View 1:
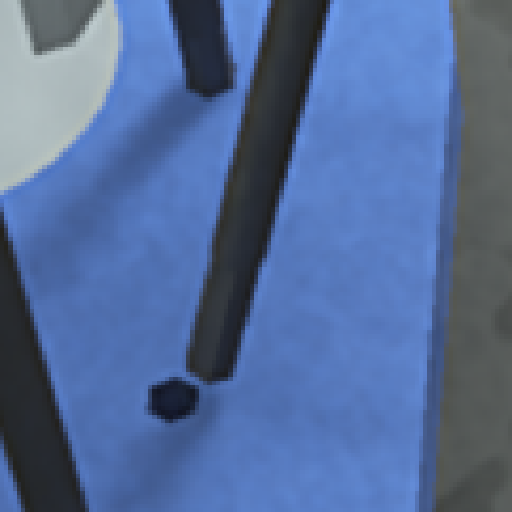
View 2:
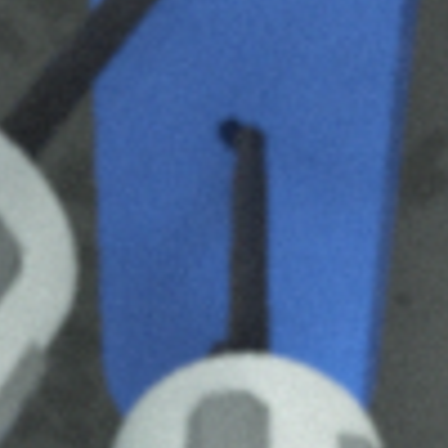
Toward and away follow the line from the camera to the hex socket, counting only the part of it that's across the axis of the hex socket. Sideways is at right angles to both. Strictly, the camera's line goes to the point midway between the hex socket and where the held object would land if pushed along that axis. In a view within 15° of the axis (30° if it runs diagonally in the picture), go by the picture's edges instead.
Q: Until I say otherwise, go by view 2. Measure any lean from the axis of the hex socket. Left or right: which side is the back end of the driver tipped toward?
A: Right
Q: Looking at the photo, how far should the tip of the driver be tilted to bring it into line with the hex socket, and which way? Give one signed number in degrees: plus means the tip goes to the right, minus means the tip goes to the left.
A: 10.0°
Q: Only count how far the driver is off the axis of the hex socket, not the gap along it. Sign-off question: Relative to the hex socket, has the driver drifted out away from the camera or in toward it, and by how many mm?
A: In toward the camera, 2.0 mm
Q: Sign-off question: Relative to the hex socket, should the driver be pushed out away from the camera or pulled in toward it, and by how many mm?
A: Out away from the camera, 2.0 mm
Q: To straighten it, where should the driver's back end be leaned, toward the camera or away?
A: It should be leaned away from the camera.
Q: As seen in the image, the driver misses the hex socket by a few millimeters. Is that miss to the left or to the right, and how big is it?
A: To the right, 1.8 mm
